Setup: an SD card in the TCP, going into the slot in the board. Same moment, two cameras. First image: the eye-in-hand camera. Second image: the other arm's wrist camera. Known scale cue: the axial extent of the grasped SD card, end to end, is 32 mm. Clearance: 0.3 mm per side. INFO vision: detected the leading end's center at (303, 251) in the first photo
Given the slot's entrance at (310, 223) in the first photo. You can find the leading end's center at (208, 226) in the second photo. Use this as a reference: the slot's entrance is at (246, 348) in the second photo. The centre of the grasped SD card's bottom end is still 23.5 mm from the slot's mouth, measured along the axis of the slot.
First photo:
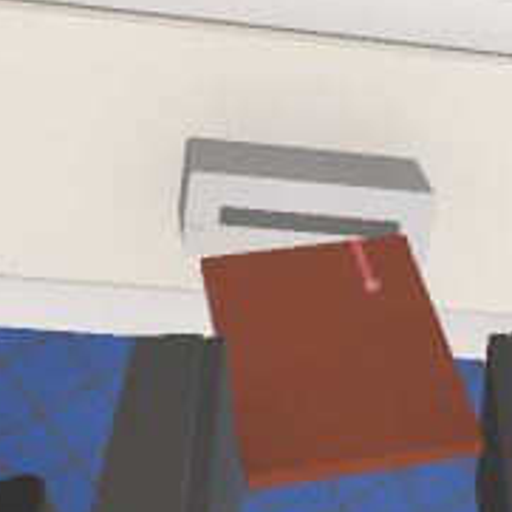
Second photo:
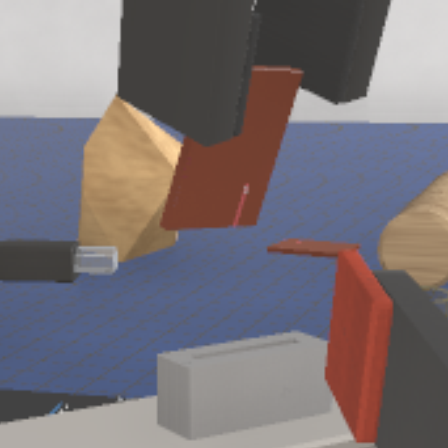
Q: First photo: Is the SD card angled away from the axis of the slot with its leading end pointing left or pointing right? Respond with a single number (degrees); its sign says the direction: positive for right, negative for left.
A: -0.5

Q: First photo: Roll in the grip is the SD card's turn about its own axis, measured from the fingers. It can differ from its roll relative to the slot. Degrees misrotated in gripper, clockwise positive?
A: +3.3°

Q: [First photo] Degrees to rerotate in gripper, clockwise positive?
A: -3.3°

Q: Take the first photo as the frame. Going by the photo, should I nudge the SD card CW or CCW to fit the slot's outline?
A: Nudge it 9.6° CW.

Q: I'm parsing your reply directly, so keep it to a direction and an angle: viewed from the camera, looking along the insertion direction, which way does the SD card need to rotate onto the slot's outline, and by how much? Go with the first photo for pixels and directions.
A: clockwise 9.6°

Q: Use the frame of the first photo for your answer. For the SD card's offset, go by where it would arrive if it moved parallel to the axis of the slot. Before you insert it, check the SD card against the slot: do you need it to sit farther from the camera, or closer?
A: Farther

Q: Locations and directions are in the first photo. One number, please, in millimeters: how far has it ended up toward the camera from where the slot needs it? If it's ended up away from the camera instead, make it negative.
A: +7 mm

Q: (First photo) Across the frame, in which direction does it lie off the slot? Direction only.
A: left

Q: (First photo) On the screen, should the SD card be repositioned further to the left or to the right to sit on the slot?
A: It should be repositioned further to the right.

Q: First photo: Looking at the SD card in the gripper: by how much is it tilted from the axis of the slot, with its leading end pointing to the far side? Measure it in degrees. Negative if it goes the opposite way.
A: -18.1

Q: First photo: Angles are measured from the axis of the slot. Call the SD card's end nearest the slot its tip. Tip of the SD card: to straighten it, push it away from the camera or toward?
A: Away
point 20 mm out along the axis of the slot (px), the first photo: (330, 288)
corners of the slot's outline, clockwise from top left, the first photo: (220, 206), (400, 222), (397, 240), (218, 224)
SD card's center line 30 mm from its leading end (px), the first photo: (363, 451)
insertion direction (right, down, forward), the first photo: [-0.14, -0.37, 0.92]
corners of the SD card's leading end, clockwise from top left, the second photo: (159, 226), (248, 221), (255, 226), (166, 231)
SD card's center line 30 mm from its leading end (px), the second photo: (252, 77)
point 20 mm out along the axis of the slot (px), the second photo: (246, 246)
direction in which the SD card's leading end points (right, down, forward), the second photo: [-0.22, 0.91, 0.36]
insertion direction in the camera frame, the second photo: [0.02, 0.98, 0.18]
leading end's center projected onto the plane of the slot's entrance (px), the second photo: (208, 345)
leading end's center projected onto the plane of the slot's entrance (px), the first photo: (283, 178)
